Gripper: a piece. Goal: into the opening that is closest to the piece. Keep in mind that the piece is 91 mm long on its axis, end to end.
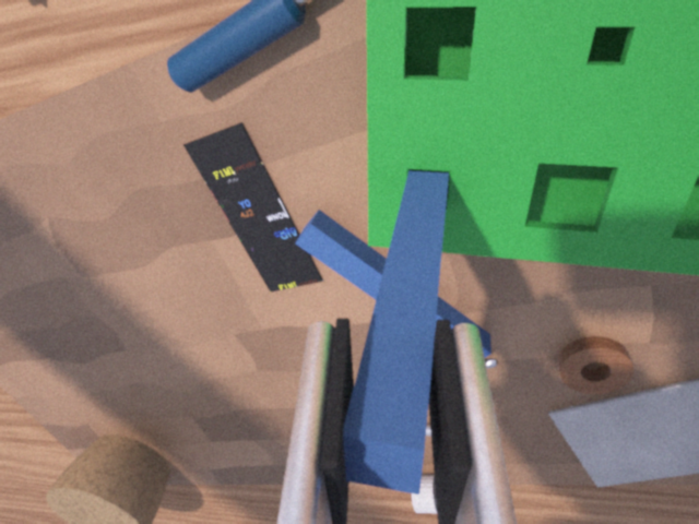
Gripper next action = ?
It's lined up and straight, so guide it straight in.
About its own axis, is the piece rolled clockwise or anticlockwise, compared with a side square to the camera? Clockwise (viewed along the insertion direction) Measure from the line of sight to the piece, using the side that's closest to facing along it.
anticlockwise
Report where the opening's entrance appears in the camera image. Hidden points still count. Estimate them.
[427, 189]
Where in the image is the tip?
[427, 190]
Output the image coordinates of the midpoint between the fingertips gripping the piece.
[391, 357]
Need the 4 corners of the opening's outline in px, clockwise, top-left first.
[408, 169], [449, 172], [445, 208], [406, 205]
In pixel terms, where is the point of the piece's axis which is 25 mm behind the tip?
[420, 233]
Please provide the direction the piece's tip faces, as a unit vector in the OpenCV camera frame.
[0.20, -0.57, 0.79]
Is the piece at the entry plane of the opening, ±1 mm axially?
yes
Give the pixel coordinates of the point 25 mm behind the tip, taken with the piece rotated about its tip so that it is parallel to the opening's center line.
[420, 233]
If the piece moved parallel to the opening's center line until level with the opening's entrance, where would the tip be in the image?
[427, 189]
